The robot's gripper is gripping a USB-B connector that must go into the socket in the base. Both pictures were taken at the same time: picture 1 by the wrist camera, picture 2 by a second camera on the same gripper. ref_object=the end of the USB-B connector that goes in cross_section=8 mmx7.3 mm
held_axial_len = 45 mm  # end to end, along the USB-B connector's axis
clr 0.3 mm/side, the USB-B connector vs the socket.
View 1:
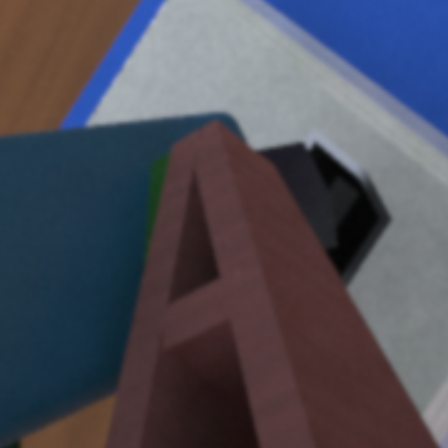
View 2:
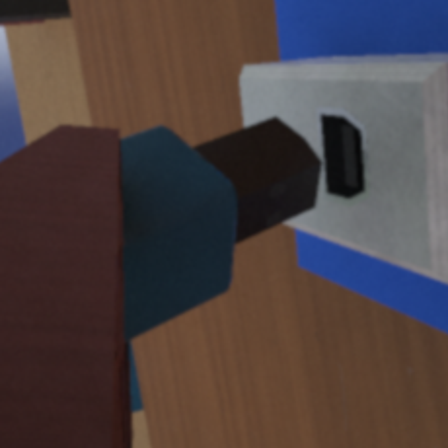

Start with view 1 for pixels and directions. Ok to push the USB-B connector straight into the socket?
Not yet. Swing the USB-B connector's rear end 13° up in the image and 4° away from the camera, pivoting on its tip. Twist it 29° counterclockwise, as seen from its rear end. Then push it straight in.
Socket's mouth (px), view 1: (321, 218)
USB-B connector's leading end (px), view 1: (285, 211)
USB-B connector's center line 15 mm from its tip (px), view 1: (170, 246)
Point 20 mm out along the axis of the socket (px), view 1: (168, 188)
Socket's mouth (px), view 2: (343, 157)
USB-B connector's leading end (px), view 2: (297, 165)
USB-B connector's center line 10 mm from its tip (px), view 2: (216, 199)
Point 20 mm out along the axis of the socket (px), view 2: (159, 189)
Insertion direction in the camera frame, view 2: [0.88, -0.18, 0.44]
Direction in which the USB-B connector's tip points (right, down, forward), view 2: [0.77, -0.35, 0.54]
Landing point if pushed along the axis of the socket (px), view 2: (342, 157)
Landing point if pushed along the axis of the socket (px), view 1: (320, 218)
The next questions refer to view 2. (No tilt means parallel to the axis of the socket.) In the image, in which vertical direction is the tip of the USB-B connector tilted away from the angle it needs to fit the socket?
Up
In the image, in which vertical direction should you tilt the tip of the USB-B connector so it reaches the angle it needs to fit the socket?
Down
